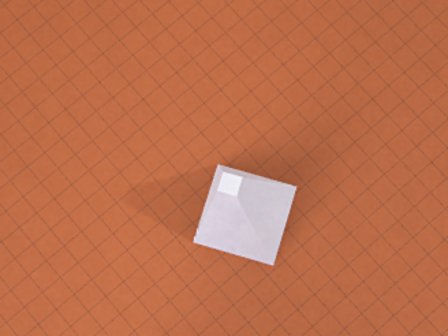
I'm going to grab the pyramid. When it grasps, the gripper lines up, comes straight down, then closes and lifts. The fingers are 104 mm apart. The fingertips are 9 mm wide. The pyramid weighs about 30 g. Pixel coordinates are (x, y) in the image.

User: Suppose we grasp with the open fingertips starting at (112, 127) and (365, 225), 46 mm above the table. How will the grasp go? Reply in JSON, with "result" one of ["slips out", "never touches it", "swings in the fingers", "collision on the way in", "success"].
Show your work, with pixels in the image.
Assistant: Way in: clear.
The fingers overlap it by 7 mm from their tips.
Width at the pads: 11 mm
Once gripped, the pads press on it about 20° from head-on.
Weight: about 30 g
Center of mass: (241, 206), 4 mm horizontally from the middle of where it's gripped
The pads can hold that.
Answer: {"result": "success"}
